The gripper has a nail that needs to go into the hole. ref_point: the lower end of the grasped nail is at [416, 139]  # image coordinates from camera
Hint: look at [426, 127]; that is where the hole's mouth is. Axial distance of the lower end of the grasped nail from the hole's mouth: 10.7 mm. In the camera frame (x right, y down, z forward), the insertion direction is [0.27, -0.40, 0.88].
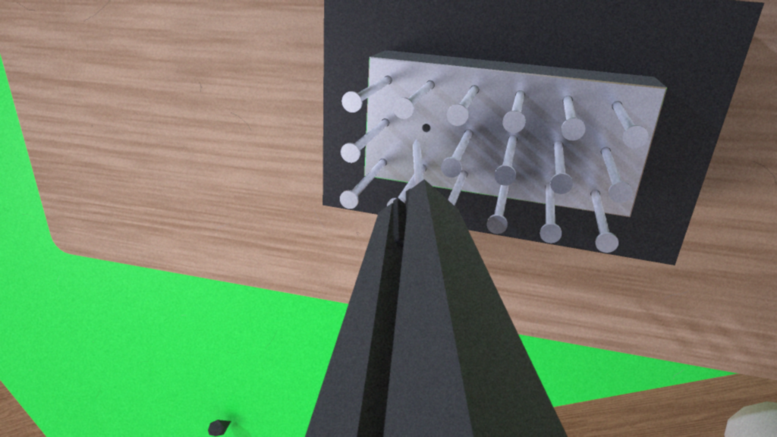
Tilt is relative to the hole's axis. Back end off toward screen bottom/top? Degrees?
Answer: Toward screen bottom, 15°
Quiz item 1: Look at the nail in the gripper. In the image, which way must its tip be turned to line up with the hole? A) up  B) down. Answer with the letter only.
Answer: B
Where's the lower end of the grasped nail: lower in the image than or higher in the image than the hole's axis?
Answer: Lower
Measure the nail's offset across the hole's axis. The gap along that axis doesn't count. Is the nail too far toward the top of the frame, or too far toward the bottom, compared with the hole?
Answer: Too far toward the bottom
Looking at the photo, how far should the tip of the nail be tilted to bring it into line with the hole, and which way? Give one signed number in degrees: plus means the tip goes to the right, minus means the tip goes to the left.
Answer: 15°
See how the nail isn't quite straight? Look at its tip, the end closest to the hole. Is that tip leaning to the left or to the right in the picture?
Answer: Left
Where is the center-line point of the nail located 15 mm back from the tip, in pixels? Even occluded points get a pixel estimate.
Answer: [417, 160]
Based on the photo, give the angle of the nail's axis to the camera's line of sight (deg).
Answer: 31
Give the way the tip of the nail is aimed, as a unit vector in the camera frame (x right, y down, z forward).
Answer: [0.00, -0.63, 0.78]
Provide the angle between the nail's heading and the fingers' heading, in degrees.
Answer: 2
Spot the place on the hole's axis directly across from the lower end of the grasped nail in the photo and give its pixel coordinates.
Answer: [420, 134]
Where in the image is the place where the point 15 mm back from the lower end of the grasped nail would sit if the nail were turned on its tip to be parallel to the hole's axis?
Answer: [407, 150]
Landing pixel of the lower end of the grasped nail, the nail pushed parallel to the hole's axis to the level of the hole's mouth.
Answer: [421, 132]
